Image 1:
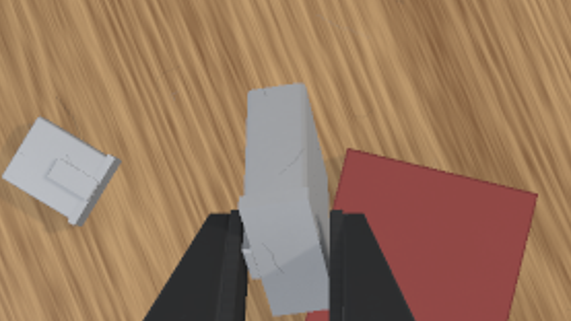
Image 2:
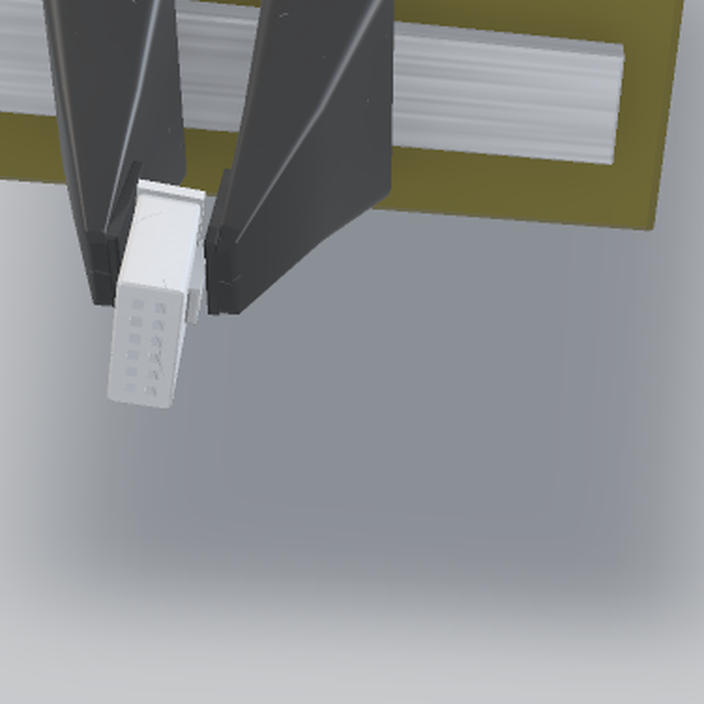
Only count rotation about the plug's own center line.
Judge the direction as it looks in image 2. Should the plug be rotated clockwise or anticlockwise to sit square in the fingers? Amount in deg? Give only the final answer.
Anticlockwise, 8.9°

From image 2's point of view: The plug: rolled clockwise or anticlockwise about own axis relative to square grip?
Clockwise

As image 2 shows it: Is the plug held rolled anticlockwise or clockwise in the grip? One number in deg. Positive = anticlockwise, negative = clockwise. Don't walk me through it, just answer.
-8.9

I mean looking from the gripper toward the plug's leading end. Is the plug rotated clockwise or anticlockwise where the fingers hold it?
Anticlockwise
